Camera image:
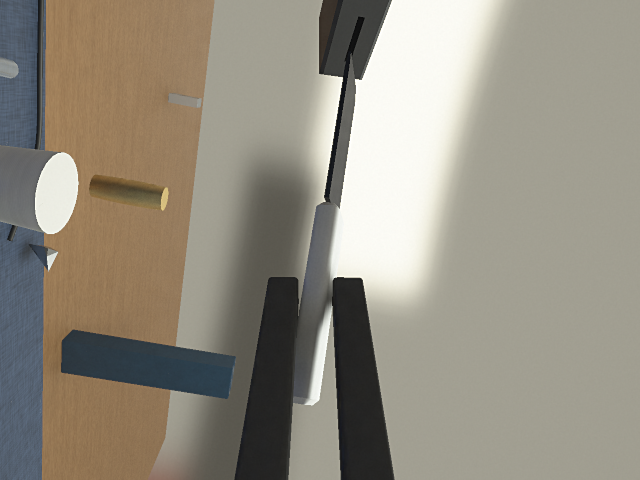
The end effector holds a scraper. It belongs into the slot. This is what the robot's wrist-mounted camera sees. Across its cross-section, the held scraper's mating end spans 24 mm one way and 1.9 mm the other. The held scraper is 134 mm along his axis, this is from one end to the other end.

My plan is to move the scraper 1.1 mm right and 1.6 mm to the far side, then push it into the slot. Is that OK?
No. Swing the scraper's back end 8.9° right and 5.0° to the near side, pivoting on its tip. Roll it 19.9° clockwise, as seen from its back end. Then make that move, and slide it straight in.
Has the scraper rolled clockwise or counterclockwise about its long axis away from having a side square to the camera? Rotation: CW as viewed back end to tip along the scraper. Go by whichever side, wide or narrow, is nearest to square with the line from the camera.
Counterclockwise
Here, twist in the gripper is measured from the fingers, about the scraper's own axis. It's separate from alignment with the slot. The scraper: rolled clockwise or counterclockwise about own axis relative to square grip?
Counterclockwise
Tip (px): (352, 70)
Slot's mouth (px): (354, 40)
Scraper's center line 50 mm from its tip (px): (336, 177)
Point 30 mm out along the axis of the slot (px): (356, 93)
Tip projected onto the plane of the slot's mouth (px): (351, 37)
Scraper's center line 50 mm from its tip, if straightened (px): (356, 171)
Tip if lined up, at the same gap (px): (355, 73)
